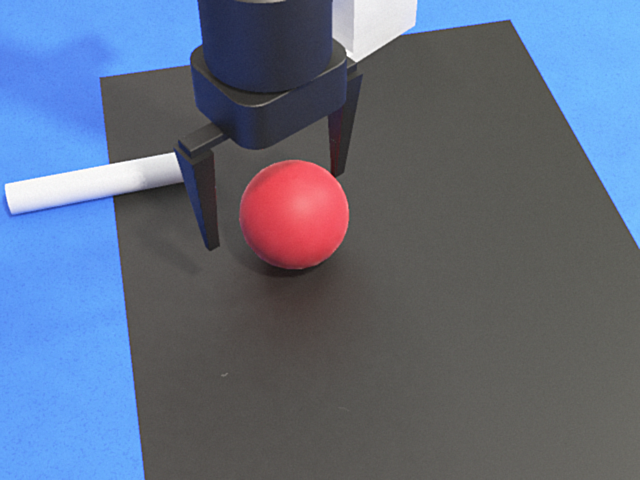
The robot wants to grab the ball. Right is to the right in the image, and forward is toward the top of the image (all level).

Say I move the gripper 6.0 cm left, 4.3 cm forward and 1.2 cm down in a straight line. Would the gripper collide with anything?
Yes
